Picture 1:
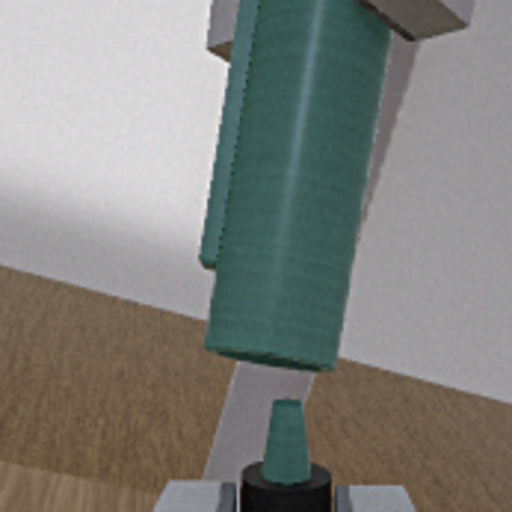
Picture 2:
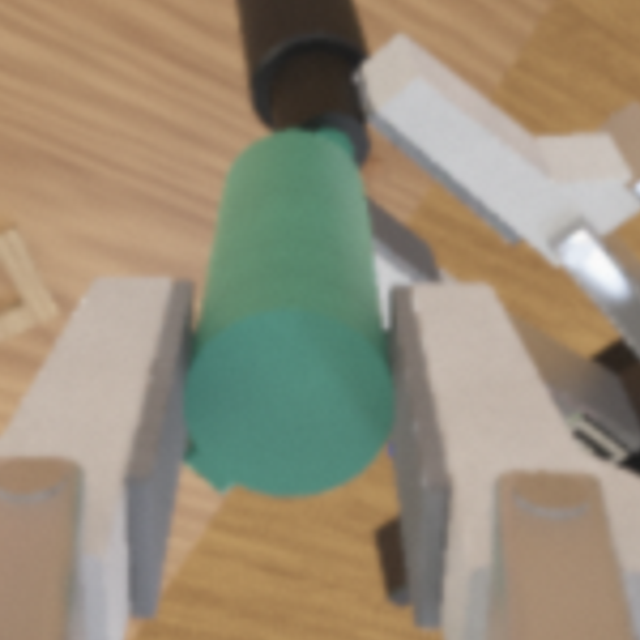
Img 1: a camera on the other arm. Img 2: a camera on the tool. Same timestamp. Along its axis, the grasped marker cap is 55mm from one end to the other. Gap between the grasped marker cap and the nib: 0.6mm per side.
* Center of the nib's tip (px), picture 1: (288, 402)
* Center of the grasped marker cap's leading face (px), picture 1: (269, 361)
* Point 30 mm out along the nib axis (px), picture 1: (294, 154)
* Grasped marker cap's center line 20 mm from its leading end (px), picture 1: (293, 212)
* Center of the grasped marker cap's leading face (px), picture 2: (293, 199)
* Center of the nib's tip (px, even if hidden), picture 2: (336, 193)
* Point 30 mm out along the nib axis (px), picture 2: (373, 353)
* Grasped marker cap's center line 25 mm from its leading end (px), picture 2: (291, 273)
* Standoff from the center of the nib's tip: 4 mm
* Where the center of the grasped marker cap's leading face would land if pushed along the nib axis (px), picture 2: (289, 180)
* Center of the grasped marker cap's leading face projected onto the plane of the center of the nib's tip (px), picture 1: (268, 389)
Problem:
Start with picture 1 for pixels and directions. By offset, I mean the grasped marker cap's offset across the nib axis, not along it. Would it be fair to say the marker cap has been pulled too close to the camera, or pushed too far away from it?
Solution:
pushed
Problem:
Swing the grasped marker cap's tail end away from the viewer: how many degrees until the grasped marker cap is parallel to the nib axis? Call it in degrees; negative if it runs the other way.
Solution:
-18
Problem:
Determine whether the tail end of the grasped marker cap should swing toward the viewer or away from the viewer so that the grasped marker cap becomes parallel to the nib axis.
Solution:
Toward
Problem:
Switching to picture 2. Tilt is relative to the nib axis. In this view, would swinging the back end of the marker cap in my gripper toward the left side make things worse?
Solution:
Yes
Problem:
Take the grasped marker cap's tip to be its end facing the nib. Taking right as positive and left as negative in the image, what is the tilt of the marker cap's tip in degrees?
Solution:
3°
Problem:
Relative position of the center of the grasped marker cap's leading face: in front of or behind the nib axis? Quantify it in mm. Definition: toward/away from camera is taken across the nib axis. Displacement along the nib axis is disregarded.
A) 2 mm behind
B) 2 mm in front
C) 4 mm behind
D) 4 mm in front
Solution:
D
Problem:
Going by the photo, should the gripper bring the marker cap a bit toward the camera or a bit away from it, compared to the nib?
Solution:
A bit away from the camera, 4 mm.
